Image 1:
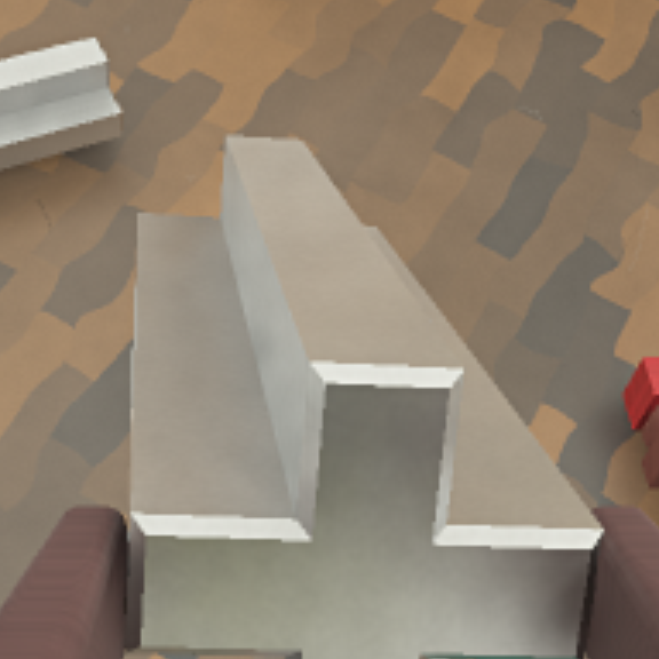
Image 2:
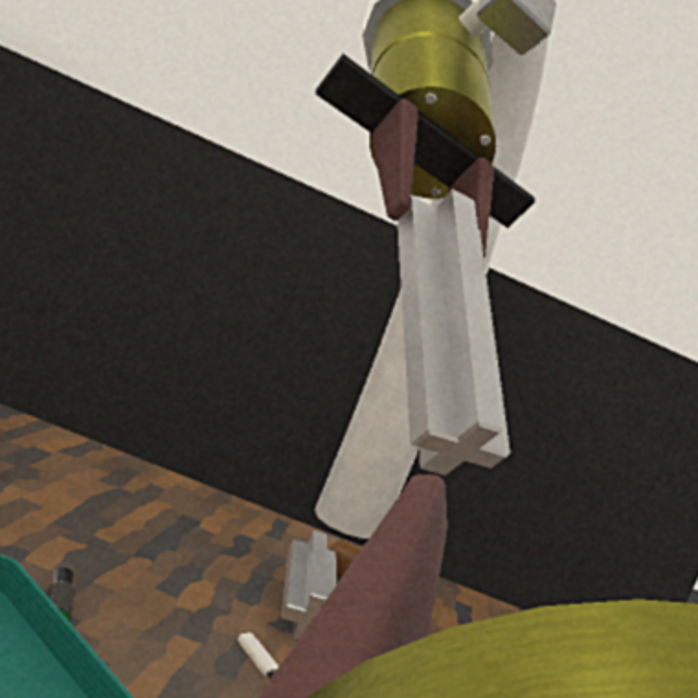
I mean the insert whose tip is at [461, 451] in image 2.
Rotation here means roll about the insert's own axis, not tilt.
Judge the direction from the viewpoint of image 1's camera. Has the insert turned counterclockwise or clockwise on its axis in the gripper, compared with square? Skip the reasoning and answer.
Clockwise
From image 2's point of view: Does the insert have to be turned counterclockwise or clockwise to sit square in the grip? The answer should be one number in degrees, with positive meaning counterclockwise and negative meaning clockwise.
-4
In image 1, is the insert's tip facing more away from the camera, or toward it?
Away
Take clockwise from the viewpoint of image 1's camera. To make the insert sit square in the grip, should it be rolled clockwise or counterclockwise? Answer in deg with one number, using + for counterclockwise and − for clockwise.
4
